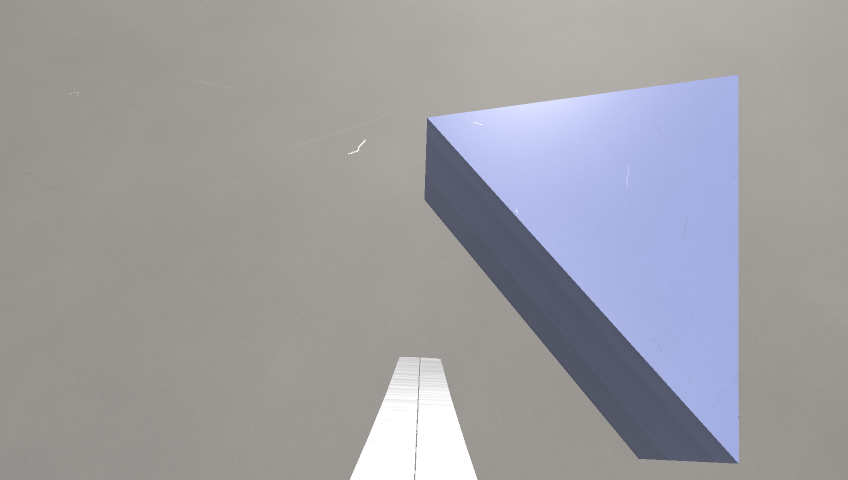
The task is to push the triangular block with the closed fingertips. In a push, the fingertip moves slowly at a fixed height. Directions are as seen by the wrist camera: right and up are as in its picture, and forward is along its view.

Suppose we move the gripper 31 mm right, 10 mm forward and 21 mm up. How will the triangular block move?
It slides along with almost no turn.

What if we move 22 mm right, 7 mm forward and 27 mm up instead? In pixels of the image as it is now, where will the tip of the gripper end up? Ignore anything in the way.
[516, 241]
